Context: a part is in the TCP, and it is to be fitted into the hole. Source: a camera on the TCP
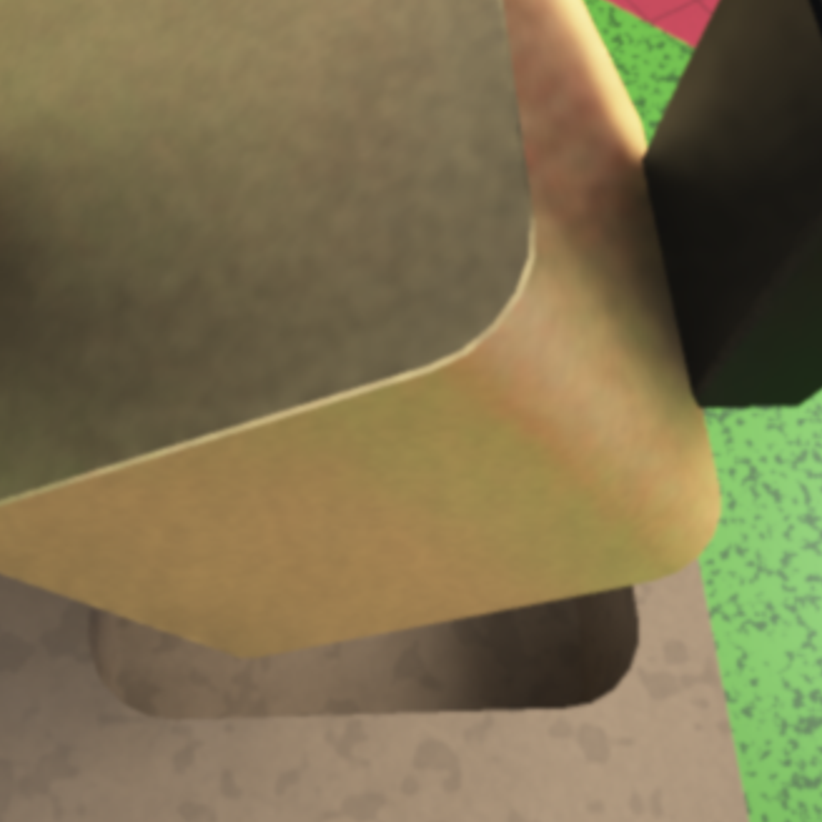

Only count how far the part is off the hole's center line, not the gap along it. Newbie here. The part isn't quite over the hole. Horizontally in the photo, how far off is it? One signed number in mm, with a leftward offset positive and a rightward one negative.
-3.3 mm
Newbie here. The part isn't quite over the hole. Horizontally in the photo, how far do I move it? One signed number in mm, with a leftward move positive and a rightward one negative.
+3.3 mm
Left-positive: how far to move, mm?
3.3 mm
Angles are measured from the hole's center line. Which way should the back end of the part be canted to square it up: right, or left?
It should be canted right.
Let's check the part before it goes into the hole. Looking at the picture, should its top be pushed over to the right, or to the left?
Right
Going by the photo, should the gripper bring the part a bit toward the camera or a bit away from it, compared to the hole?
A bit toward the camera, 2.5 mm.
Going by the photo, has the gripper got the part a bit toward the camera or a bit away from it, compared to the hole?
A bit away from the camera, 2.5 mm.
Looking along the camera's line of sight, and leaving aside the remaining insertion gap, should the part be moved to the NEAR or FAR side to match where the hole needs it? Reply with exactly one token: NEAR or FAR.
NEAR
